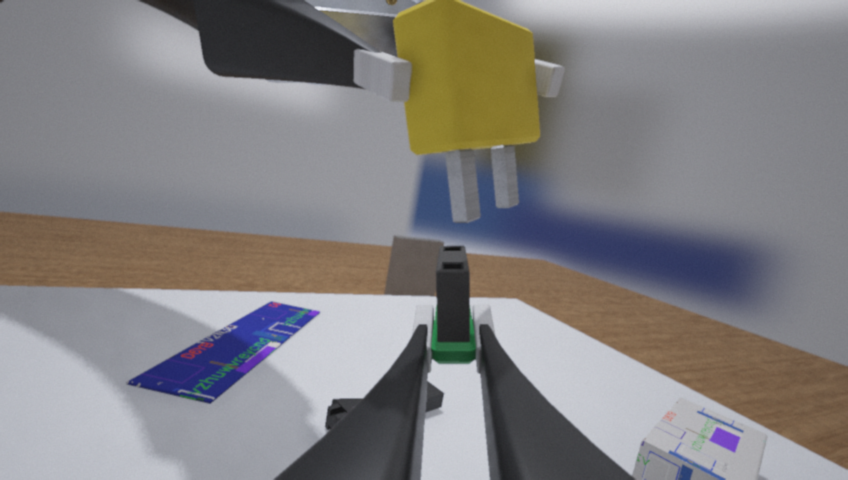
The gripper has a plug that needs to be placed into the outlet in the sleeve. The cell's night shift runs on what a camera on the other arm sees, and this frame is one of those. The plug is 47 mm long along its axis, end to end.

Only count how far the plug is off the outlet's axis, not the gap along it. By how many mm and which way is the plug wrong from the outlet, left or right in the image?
10 mm right
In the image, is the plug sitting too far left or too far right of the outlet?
Right
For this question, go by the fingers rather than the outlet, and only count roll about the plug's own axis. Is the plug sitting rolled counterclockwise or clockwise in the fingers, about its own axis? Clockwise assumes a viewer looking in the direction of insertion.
Counterclockwise
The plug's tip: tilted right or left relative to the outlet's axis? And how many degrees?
6 degrees right
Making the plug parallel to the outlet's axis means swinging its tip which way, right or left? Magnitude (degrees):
6 degrees left
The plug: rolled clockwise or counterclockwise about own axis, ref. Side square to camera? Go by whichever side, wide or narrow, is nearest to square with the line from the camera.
Clockwise
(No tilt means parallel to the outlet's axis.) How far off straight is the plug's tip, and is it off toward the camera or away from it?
2°, away from the camera
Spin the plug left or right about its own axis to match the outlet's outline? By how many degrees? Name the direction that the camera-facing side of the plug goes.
34 degrees right
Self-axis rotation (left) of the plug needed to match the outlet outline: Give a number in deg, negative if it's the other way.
-34
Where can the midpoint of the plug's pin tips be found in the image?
[489, 213]
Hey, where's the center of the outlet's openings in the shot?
[452, 256]
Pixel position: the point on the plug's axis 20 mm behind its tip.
[481, 136]
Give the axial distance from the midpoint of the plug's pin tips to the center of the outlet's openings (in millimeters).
12
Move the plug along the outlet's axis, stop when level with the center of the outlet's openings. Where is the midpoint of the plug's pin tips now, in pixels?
[488, 257]
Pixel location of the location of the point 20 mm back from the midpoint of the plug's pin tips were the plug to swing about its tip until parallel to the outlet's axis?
[489, 135]
